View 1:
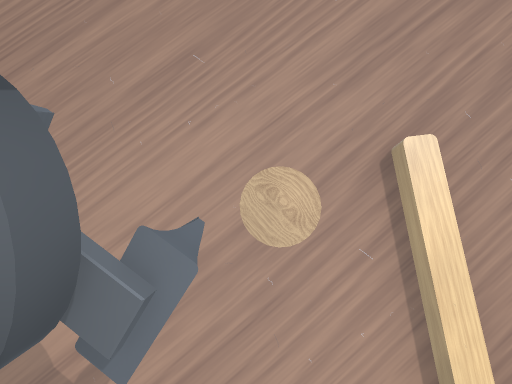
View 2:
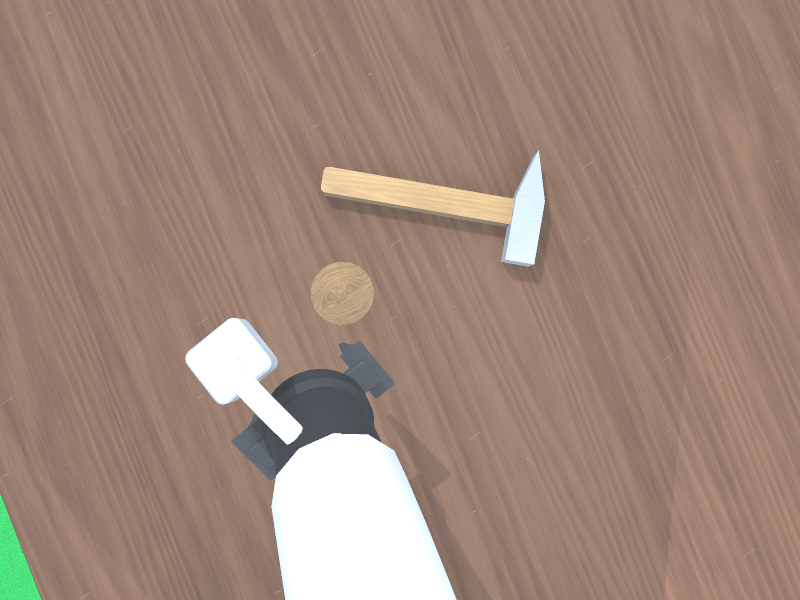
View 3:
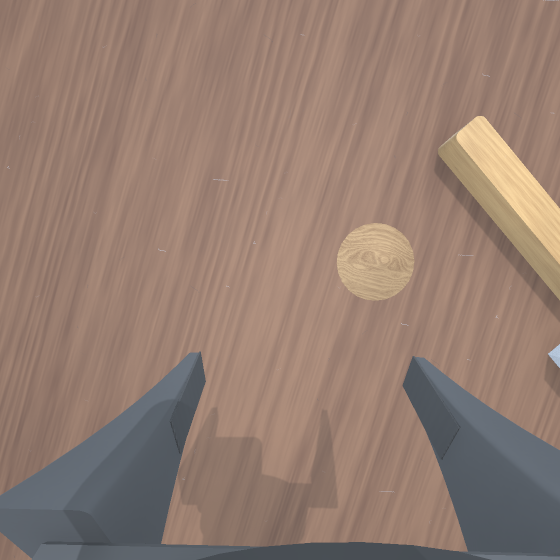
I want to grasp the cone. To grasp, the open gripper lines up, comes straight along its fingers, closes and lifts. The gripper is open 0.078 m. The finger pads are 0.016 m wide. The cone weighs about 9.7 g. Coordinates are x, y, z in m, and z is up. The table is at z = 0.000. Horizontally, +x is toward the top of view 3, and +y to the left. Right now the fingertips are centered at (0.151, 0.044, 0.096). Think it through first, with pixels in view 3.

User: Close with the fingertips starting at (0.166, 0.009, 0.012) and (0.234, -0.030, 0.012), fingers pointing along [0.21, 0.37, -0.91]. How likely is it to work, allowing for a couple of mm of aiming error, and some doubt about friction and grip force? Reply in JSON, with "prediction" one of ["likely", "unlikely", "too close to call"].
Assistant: Open fingertips: (342, 301) and (398, 206)
Their height above the table: 0.012 m
Way in: clear.
The fingers overlap it by 0.008 m from their tips.
They meet a corner or a slope.
That's too steep for friction to hold.
Answer: {"prediction": "unlikely"}
